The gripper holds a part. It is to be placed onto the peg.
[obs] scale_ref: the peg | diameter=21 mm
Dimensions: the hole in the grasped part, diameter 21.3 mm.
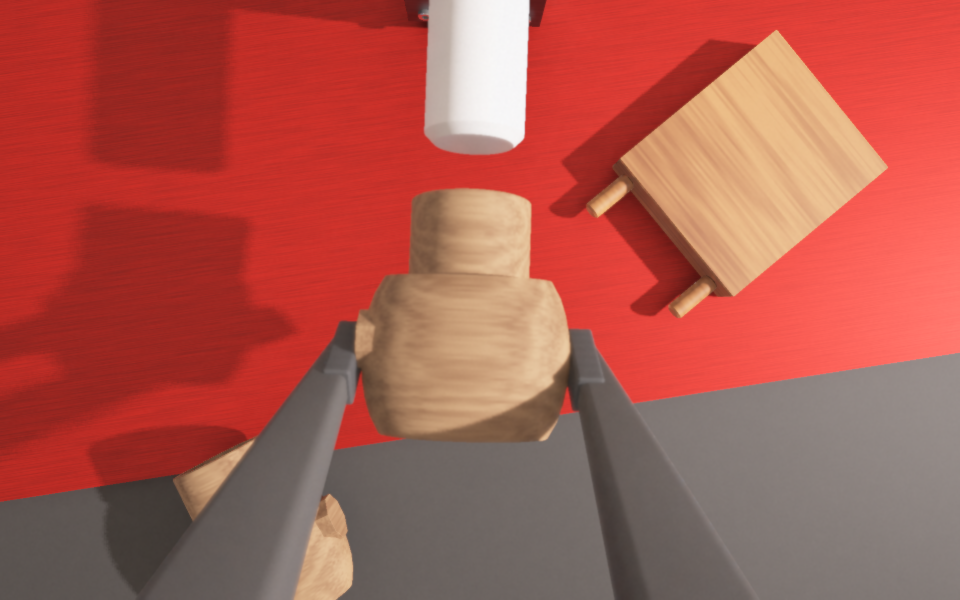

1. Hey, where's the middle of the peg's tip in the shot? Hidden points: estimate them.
[473, 144]
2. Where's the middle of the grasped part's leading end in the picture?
[471, 203]
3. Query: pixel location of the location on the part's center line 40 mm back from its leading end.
[464, 390]
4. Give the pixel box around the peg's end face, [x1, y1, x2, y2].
[433, 133, 513, 154]
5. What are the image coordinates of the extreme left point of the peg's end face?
[433, 143]
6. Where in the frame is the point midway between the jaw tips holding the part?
[465, 340]
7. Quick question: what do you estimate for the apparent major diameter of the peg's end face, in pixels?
80 px
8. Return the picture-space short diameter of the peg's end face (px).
21 px
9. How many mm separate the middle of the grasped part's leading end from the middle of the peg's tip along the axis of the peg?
12.0 mm
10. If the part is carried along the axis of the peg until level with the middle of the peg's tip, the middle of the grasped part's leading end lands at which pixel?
[473, 147]
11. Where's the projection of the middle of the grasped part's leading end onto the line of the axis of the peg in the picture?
[471, 201]
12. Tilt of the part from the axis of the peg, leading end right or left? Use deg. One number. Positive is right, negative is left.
0
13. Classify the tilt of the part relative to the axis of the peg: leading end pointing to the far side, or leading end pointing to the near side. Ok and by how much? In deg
far side, 3°
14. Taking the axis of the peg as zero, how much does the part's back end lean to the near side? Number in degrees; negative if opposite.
3
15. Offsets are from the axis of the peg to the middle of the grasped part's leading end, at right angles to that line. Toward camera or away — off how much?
2.3 mm away from the camera.
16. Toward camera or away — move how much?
2.3 mm toward the camera.
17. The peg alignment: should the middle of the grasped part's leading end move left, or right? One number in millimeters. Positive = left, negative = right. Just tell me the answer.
0.0
